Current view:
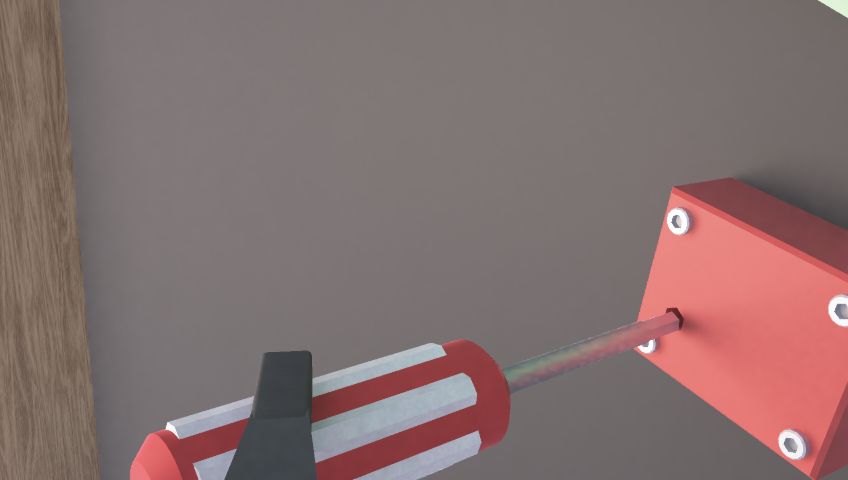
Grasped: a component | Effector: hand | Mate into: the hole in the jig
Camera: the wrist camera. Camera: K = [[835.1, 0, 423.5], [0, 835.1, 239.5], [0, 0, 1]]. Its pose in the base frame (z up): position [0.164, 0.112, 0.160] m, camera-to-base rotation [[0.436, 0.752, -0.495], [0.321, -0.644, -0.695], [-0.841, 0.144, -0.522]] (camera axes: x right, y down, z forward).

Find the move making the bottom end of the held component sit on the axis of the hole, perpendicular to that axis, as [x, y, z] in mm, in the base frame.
[-0.6, -0.3, 0.0]

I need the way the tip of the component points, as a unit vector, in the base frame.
[-0.06, -0.03, -1.00]

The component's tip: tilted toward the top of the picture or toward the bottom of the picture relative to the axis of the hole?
up

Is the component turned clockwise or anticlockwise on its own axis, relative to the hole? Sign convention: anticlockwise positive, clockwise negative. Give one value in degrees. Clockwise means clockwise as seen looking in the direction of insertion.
13

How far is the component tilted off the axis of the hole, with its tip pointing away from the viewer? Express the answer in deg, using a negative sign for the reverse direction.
3

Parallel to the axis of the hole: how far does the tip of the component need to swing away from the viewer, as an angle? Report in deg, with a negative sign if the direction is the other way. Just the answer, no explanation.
-3
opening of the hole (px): [673, 319]
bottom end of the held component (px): [671, 321]
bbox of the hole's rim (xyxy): [664, 307, 683, 330]
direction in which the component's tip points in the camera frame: [0.80, -0.17, 0.57]
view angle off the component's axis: 41°
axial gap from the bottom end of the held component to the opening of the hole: 1.4 mm
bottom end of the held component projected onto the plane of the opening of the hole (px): [676, 320]
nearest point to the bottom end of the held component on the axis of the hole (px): [669, 320]
